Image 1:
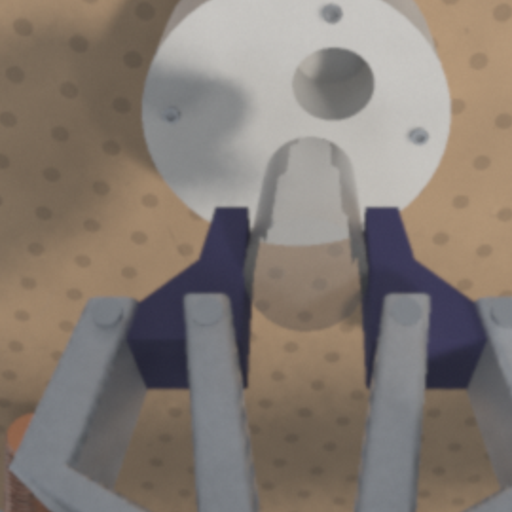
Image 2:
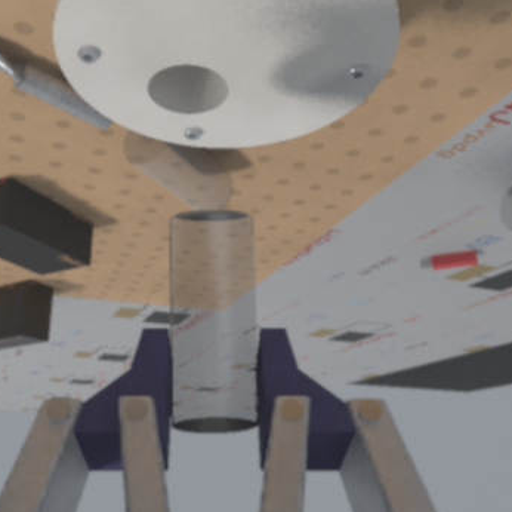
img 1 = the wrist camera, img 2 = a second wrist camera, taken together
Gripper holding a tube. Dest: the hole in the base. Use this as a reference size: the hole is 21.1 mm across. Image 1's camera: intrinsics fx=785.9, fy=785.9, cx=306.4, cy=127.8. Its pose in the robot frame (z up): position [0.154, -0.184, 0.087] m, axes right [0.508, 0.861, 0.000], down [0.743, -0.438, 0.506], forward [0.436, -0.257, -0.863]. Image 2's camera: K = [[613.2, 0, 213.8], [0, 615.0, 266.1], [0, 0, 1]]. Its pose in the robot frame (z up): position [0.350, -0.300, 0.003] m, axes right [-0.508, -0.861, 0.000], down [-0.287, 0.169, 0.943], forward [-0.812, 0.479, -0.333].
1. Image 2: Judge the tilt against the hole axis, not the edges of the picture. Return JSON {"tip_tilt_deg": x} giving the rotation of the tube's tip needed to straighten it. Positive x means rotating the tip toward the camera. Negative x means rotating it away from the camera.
{"tip_tilt_deg": -16}
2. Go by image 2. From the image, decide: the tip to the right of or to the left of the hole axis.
Right
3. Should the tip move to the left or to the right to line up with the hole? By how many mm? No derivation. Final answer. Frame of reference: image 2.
Left, 6 mm
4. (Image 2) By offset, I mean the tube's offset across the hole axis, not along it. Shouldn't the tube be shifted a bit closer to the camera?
No
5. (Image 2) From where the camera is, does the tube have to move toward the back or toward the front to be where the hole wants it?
back
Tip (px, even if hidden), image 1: [309, 179]
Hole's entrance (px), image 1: [333, 85]
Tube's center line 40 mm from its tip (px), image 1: [306, 254]
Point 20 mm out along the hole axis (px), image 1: [335, 124]
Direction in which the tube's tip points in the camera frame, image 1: [0.02, -0.26, 0.97]
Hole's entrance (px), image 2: [188, 90]
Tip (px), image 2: [211, 215]
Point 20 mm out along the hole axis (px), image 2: [186, 159]
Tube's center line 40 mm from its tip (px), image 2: [214, 389]
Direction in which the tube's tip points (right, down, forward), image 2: [-0.02, -1.00, 0.07]
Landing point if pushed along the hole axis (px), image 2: [211, 81]
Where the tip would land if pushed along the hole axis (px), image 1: [309, 98]
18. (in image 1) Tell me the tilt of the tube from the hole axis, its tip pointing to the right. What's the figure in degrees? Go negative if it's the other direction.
0
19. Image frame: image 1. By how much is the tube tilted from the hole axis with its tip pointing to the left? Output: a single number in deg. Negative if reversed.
0
